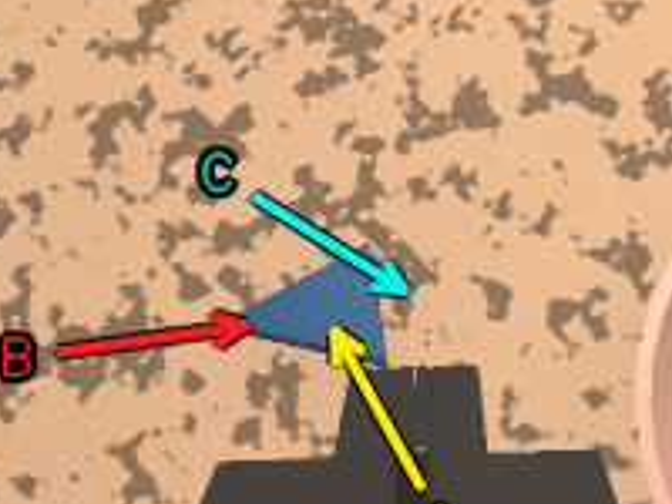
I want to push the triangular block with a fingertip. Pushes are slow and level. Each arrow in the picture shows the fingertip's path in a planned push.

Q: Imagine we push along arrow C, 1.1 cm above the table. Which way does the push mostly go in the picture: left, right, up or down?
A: right

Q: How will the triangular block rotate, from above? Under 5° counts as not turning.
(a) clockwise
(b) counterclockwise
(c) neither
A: a
